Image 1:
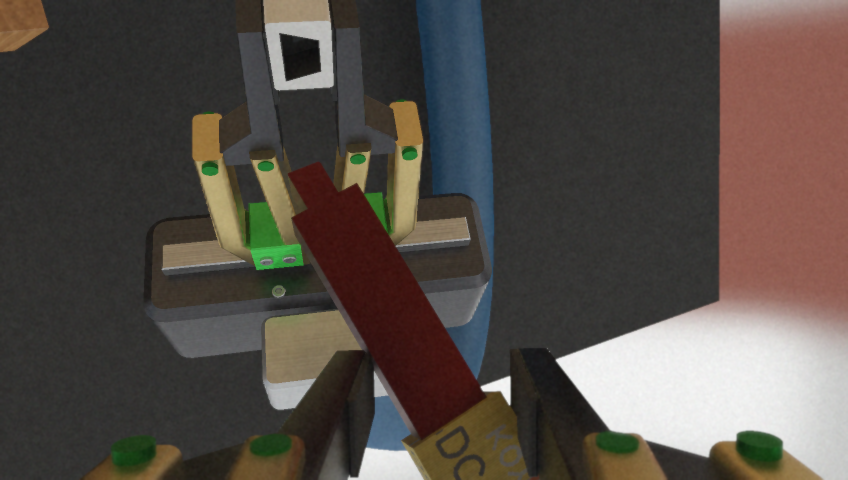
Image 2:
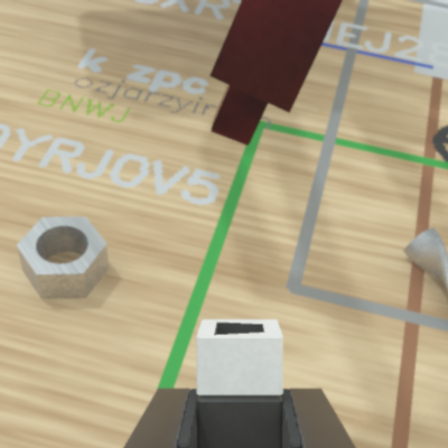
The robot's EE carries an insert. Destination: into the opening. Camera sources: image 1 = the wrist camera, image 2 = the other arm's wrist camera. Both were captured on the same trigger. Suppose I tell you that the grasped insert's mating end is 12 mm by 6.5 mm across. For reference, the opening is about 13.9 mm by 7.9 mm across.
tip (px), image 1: (304, 175)
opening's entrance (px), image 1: (301, 57)
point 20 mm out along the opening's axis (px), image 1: (308, 131)
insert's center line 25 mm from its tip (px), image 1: (372, 290)
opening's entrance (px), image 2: (239, 328)
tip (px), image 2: (230, 133)
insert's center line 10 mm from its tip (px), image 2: (256, 74)
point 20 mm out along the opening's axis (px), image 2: (239, 204)
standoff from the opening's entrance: 31.3 mm
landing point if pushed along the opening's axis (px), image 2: (230, 326)
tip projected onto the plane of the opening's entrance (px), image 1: (293, 53)

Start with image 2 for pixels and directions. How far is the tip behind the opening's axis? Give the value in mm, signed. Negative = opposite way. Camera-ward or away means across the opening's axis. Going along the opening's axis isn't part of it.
+1.3

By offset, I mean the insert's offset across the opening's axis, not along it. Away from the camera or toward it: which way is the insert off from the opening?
away

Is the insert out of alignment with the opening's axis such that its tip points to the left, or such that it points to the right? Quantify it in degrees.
24° left

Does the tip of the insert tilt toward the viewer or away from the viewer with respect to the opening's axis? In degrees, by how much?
17° away

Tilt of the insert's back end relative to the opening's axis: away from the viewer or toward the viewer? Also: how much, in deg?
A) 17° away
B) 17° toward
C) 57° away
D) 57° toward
B

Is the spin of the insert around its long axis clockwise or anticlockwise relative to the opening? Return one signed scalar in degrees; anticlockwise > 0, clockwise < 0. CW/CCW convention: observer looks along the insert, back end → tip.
+3

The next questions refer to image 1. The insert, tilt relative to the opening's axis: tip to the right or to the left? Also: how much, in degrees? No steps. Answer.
24° left

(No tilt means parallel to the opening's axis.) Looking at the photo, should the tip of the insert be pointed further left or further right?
It should be pointed further right.
